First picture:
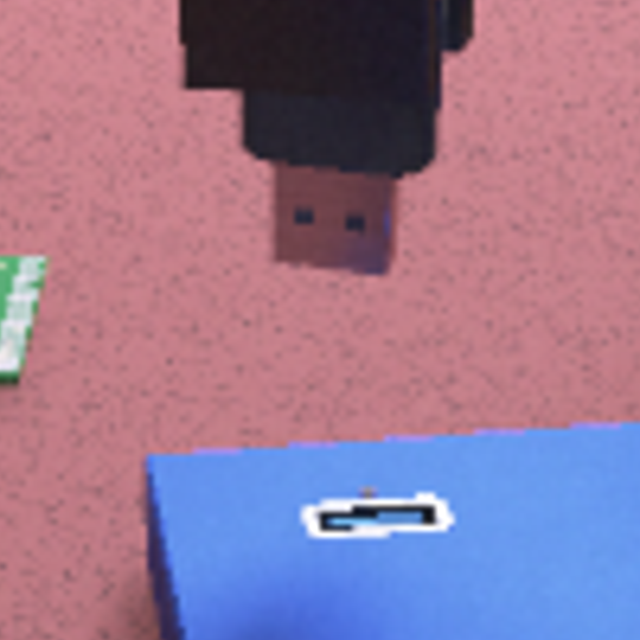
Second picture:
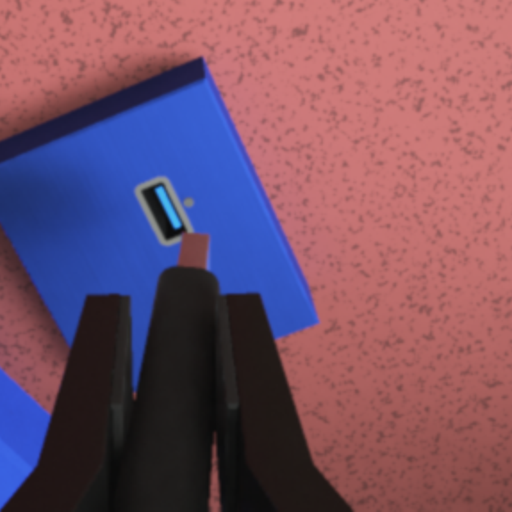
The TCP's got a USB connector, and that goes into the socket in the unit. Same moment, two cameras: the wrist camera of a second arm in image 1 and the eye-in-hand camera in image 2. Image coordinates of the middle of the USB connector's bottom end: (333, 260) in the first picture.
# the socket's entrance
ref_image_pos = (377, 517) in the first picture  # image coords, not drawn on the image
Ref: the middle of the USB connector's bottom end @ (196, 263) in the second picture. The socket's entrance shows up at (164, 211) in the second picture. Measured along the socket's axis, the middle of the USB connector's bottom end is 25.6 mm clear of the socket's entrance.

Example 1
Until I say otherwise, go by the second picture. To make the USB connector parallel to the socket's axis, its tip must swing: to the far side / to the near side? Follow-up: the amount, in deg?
3° to the far side
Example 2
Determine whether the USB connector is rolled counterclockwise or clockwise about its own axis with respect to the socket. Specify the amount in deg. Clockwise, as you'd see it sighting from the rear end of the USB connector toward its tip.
24° clockwise
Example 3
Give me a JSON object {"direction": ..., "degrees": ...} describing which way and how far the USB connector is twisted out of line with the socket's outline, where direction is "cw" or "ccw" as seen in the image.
{"direction": "cw", "degrees": 24}
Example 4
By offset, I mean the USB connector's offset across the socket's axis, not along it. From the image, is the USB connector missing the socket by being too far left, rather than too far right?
No
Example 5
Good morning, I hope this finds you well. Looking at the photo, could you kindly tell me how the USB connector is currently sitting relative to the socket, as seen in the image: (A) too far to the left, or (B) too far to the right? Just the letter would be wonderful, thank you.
B
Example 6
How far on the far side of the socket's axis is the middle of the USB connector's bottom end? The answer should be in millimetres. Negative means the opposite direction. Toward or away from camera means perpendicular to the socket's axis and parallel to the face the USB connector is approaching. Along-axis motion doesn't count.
-5.9
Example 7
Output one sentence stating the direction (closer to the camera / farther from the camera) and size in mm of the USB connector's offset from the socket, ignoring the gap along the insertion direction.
The USB connector is 5.9 mm closer to the camera.
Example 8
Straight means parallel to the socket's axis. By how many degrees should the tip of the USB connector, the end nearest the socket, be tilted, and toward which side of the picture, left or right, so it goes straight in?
7° to the left
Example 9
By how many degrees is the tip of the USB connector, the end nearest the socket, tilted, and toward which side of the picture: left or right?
7° to the right
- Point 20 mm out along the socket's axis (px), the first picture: (379, 336)
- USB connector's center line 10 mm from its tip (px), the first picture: (337, 170)
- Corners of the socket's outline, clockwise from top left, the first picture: (312, 510), (432, 502), (442, 523), (320, 532)
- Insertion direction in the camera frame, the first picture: [0.04, 0.90, 0.43]
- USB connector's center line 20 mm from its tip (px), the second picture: (183, 361)
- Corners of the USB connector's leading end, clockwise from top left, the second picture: (182, 231), (210, 233), (209, 295), (182, 293)
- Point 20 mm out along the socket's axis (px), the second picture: (163, 274)
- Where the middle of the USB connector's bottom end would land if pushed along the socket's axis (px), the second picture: (191, 183)
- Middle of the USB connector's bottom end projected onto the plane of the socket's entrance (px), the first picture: (332, 487)
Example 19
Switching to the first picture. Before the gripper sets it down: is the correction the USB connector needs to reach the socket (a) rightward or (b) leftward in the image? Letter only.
a
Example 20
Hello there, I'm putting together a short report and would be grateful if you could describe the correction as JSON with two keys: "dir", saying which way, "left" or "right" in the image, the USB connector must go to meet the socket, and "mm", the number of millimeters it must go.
{"dir": "right", "mm": 4.6}
